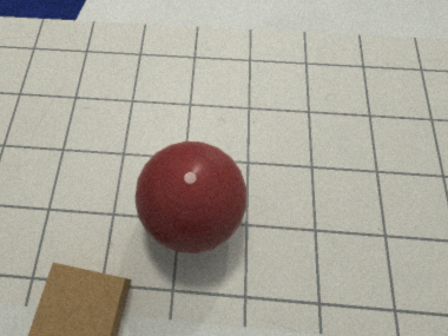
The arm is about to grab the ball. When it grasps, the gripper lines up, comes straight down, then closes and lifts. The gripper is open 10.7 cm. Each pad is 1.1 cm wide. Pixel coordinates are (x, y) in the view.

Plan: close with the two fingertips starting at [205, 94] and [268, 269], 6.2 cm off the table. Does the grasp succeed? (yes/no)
no
